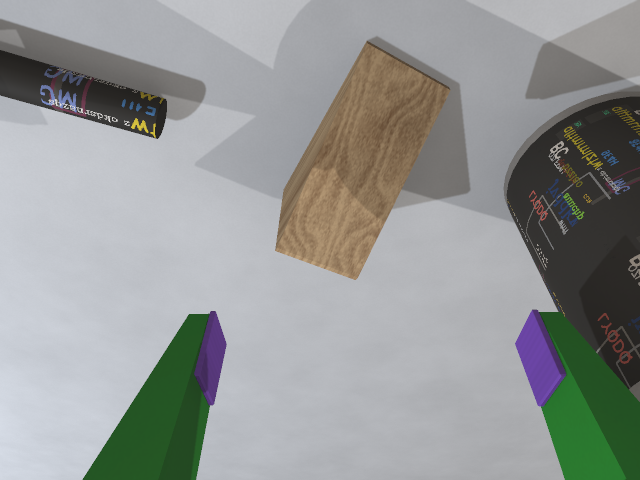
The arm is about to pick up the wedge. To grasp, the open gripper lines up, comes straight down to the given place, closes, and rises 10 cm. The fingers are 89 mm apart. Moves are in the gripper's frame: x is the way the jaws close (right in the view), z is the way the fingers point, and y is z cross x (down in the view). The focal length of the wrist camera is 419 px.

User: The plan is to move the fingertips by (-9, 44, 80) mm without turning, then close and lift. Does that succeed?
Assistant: No

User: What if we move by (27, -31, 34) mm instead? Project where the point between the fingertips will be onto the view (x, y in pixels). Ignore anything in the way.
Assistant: (456, 172)

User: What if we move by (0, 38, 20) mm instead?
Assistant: (362, 342)

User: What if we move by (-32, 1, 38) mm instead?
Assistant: (274, 242)

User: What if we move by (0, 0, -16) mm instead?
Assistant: (374, 375)

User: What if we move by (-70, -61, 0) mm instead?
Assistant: (40, 151)

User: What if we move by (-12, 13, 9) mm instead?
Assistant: (332, 327)
